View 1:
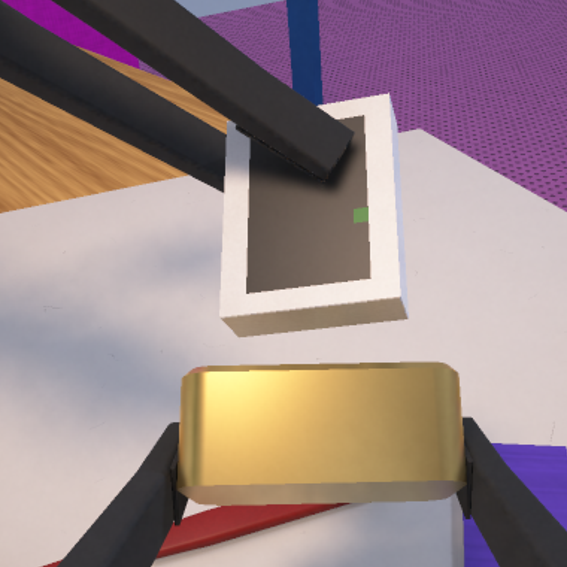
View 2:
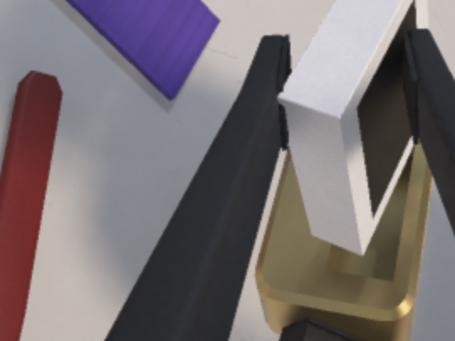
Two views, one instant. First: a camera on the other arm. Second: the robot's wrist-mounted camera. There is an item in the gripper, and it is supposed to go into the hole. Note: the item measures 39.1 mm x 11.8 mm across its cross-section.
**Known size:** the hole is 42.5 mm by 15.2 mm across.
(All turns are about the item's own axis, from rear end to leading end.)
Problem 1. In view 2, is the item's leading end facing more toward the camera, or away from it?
Away

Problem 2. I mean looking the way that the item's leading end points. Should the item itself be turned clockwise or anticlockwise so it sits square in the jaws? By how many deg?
Anticlockwise, 27 degrees

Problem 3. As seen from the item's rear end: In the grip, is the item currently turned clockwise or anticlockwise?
Clockwise
